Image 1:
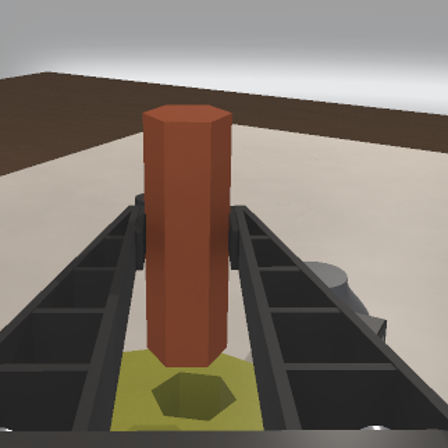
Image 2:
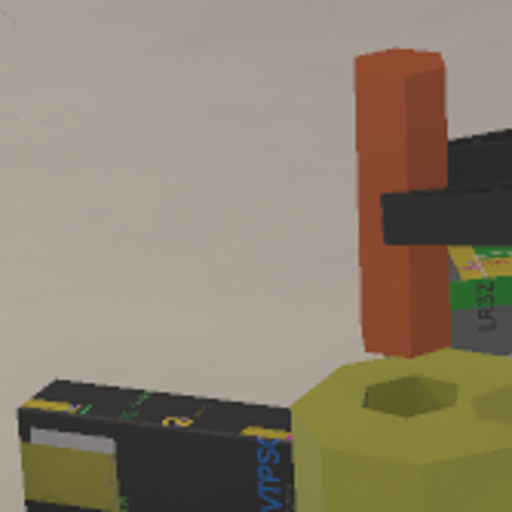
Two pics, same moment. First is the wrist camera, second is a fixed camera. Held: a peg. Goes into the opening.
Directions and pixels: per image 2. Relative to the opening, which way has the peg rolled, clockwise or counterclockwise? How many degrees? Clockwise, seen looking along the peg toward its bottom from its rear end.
Counterclockwise, 11 degrees
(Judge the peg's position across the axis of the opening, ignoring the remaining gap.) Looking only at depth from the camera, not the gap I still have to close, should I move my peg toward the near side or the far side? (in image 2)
Toward the far side.
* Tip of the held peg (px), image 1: (187, 347)
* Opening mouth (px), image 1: (193, 395)
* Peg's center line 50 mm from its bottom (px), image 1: (187, 135)
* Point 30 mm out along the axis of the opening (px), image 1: (194, 277)
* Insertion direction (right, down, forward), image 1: [-0.01, 0.96, 0.28]
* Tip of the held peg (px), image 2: (405, 340)
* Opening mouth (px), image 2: (410, 396)
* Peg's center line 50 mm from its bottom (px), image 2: (400, 87)
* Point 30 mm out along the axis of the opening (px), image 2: (404, 248)
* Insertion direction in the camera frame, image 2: [0.01, 0.95, 0.31]
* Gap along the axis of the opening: 12.2 mm
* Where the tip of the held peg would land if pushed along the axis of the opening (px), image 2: (408, 399)
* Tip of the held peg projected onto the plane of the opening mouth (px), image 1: (186, 393)
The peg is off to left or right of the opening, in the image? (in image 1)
Left
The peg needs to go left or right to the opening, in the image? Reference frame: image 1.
Right
